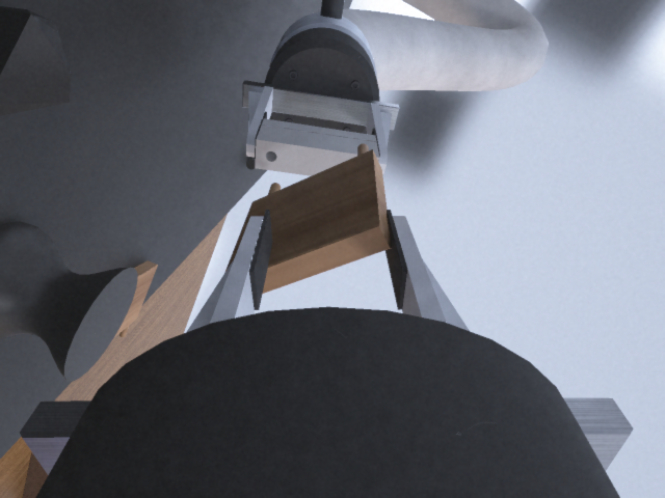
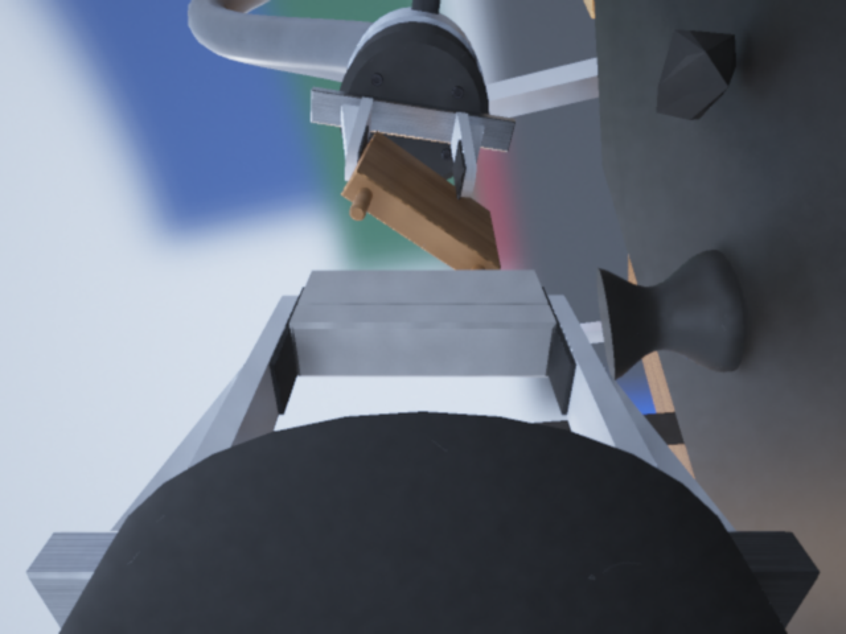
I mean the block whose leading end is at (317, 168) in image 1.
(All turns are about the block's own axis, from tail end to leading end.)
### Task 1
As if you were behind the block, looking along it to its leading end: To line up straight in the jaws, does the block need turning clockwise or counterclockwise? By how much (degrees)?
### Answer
clockwise, 27 degrees
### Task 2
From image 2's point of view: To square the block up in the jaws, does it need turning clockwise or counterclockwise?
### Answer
counterclockwise
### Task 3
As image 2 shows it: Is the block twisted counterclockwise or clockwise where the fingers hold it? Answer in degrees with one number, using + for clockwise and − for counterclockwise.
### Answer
27
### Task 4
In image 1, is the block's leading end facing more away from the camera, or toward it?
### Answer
away
